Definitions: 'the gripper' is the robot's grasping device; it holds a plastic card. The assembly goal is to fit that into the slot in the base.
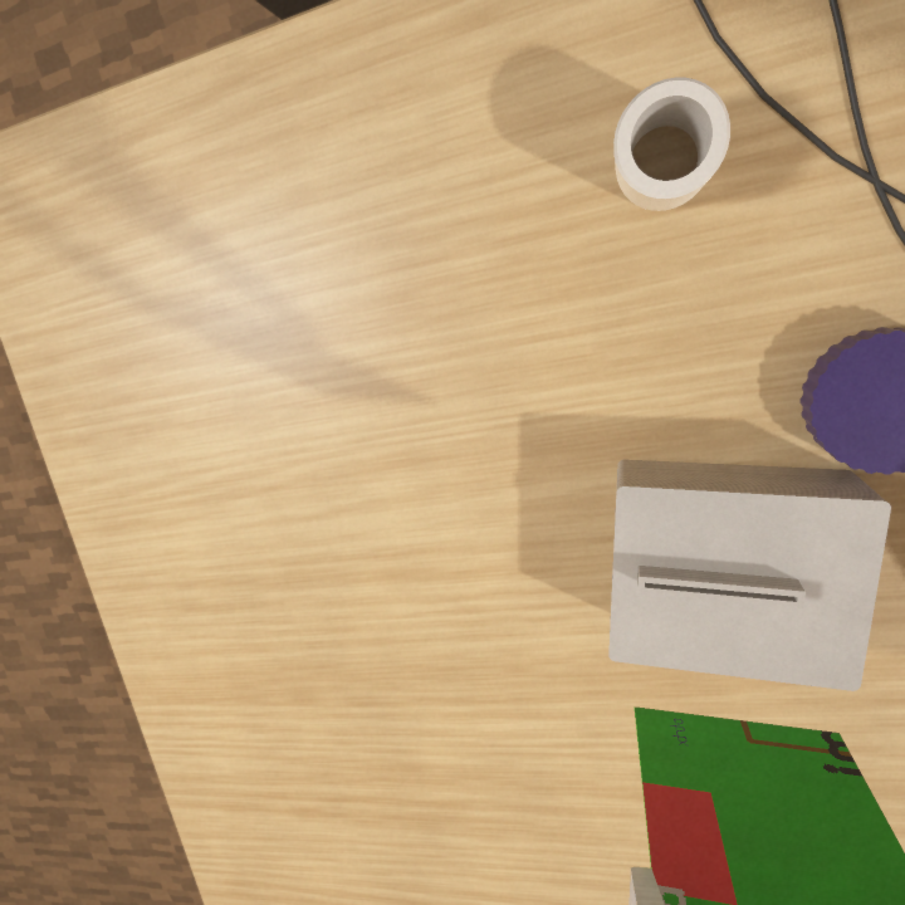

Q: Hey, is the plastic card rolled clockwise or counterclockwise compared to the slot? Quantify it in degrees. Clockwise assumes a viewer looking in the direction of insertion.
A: 1° clockwise
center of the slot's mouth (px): (718, 592)
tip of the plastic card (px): (733, 720)
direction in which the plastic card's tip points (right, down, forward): [0.20, -0.27, 0.94]
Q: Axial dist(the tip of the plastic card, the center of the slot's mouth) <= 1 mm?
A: no
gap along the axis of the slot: 75 mm
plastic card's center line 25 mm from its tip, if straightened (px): (749, 787)
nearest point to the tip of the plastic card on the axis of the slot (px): (755, 717)
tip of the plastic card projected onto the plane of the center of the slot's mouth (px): (703, 595)
